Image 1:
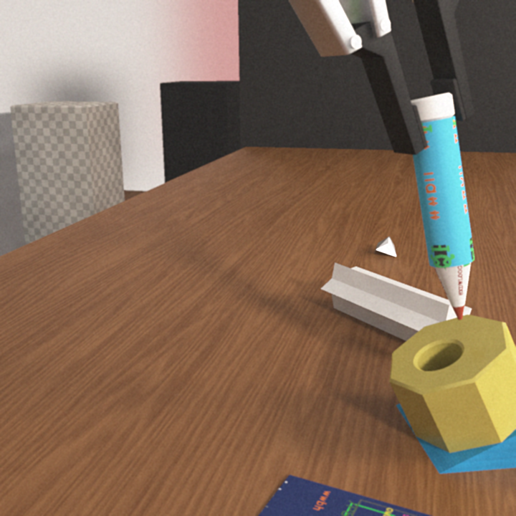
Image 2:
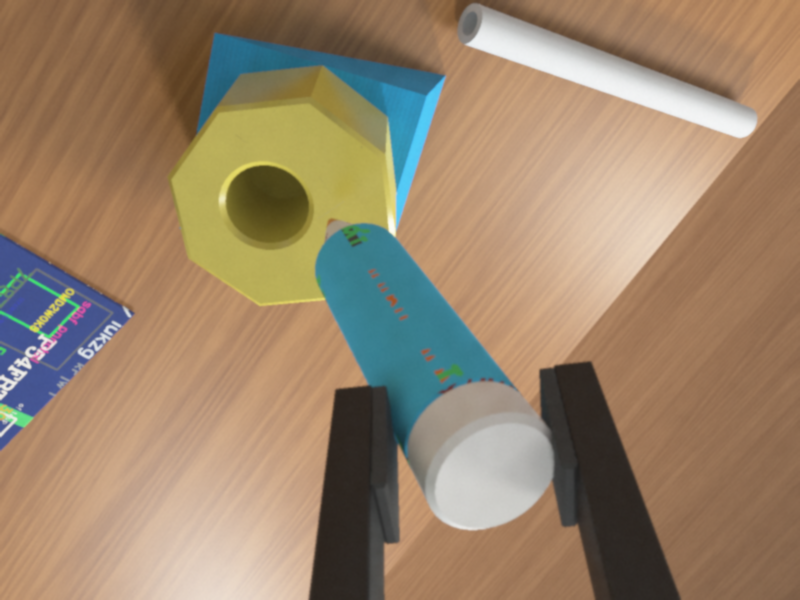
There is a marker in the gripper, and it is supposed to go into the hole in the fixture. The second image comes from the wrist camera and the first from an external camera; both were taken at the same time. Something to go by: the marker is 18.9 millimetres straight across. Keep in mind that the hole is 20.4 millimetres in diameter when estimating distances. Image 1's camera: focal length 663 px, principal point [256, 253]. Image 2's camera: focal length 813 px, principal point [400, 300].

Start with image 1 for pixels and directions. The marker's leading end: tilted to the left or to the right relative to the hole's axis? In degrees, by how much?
14 deg left
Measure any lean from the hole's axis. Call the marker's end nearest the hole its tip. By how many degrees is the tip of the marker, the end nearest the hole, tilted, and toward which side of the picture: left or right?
14° to the left
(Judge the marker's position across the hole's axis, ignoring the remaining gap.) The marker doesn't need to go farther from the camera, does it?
No, it doesn't.
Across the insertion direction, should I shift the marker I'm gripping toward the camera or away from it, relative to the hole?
I should shift it toward the camera.
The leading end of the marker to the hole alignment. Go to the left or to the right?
Left
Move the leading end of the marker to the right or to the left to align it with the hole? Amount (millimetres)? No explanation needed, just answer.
15 mm left
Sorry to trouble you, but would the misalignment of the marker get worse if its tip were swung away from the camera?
No
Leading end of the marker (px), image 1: [460, 319]
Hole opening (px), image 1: [438, 354]
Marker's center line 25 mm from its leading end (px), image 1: [452, 264]
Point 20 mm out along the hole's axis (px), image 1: [421, 317]
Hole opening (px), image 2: [266, 206]
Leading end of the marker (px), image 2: [331, 222]
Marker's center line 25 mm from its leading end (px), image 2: [358, 263]
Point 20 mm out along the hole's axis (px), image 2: [253, 241]
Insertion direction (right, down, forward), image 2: [0.00, -0.48, 0.88]
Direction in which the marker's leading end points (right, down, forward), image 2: [-0.30, -0.43, 0.85]
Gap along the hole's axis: 8 mm
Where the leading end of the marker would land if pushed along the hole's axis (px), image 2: [334, 208]
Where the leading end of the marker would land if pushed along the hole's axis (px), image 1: [466, 334]
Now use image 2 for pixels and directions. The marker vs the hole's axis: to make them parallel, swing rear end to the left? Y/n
Yes
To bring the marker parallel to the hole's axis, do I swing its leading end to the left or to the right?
Right
